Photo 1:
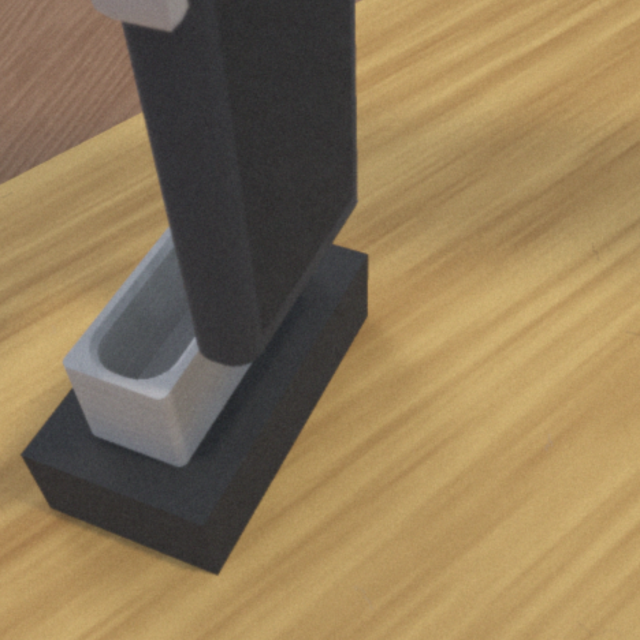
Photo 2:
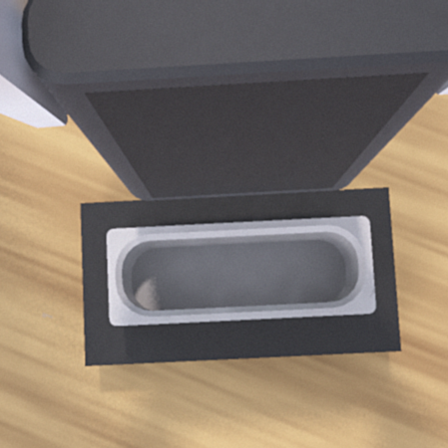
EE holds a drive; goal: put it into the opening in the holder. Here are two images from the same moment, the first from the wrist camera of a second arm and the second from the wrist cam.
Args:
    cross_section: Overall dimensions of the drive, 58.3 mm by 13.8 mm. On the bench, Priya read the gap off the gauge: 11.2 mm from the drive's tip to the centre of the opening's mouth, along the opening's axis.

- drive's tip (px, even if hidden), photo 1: [282, 270]
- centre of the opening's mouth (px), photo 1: [191, 273]
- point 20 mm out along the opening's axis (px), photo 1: [176, 205]
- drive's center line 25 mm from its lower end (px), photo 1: [272, 173]
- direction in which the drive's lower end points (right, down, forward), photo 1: [0.03, 0.56, 0.83]
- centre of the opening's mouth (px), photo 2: [239, 270]
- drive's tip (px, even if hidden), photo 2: [240, 169]
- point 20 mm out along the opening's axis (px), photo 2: [241, 265]
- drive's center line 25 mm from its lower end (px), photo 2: [242, 148]
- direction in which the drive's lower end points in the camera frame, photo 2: [0.03, 0.10, 0.99]
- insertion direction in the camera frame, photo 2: [0.03, 0.11, 0.99]
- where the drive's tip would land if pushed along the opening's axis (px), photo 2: [239, 177]
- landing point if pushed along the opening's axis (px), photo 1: [286, 307]

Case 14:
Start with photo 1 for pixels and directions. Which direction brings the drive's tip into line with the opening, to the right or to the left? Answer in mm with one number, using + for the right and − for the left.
-20.1

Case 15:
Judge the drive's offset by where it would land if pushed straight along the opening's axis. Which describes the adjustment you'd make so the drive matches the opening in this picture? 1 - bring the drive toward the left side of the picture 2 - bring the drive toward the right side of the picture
1

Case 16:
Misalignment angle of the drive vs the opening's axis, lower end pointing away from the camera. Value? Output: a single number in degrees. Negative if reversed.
0

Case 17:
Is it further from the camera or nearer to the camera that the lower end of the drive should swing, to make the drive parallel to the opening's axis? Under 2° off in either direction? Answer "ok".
ok

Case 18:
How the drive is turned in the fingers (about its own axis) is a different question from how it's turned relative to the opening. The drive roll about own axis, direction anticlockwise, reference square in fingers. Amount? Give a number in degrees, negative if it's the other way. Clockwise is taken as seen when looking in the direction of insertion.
-1

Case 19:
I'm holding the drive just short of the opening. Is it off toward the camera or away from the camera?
It's off toward the camera.

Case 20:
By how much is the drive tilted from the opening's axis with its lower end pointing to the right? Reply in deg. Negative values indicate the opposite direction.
0

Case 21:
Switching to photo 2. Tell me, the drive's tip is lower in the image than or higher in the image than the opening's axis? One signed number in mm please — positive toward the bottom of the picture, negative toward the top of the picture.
-25.2

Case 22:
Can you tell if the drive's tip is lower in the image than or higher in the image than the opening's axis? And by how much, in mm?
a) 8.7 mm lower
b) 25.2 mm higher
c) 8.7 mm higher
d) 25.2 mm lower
b
